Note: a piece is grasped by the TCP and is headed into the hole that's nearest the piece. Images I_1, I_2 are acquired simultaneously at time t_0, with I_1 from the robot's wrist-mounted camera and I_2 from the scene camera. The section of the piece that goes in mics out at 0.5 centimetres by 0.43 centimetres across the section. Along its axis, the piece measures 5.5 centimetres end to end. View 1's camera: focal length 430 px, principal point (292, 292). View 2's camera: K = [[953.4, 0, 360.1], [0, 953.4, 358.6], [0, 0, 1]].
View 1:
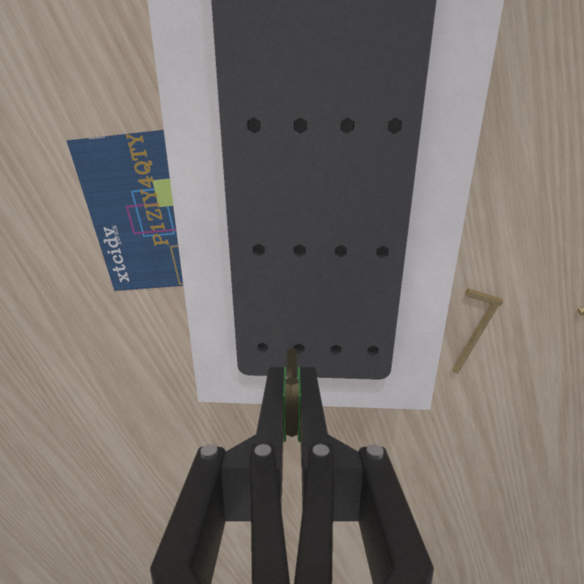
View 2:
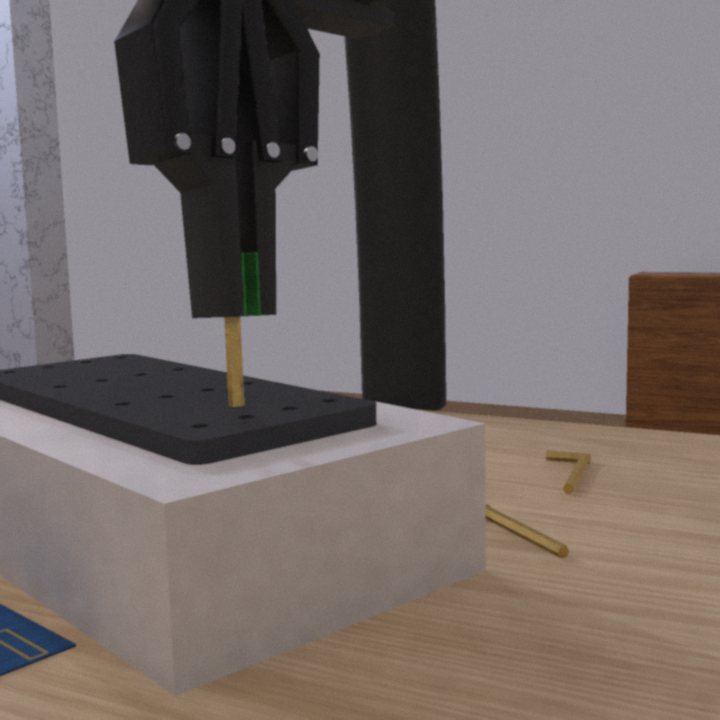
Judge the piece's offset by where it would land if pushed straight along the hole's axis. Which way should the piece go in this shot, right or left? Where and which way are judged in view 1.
It should go right.
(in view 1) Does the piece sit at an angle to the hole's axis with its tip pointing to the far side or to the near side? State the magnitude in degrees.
Far side, 5°
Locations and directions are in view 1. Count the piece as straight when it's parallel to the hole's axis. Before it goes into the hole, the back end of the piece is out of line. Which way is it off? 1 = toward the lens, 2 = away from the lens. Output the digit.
1
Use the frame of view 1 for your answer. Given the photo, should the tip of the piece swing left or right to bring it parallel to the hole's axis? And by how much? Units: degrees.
Right, 3°
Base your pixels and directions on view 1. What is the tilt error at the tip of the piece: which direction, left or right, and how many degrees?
Left, 3°
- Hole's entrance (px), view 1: (299, 348)
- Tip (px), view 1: (291, 351)
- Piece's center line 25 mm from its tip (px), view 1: (292, 382)
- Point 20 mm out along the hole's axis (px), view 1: (297, 375)
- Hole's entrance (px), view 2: (246, 416)
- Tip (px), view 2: (236, 406)
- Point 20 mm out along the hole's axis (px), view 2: (243, 353)
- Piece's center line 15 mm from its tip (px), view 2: (234, 358)
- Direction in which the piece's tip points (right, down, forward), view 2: [0.04, 1.00, 0.05]
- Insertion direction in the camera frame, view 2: [0.02, 0.99, 0.16]
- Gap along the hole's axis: 4 mm
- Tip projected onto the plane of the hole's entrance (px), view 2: (237, 418)
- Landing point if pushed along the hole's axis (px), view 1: (292, 347)
